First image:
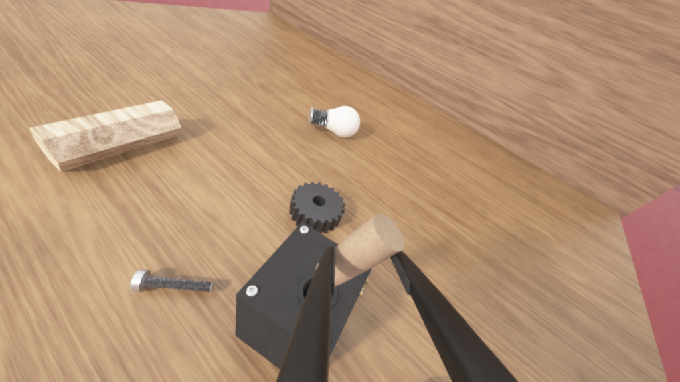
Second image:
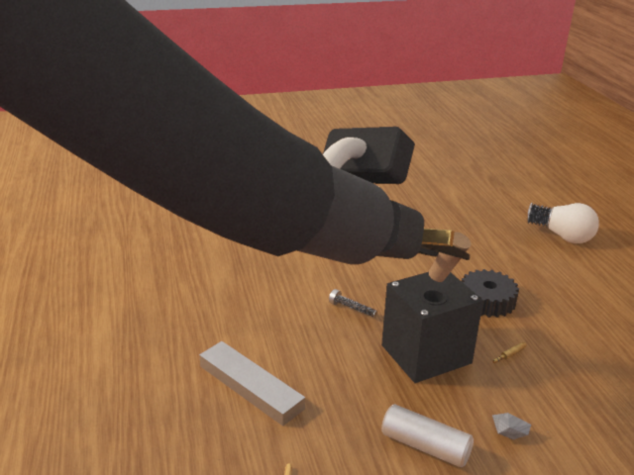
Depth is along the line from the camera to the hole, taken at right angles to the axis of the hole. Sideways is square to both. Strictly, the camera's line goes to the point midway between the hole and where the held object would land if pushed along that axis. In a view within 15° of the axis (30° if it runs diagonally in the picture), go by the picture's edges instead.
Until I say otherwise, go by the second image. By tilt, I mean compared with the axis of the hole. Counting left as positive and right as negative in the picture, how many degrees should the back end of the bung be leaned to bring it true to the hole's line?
21°
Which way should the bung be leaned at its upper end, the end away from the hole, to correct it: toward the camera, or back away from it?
Back away from it
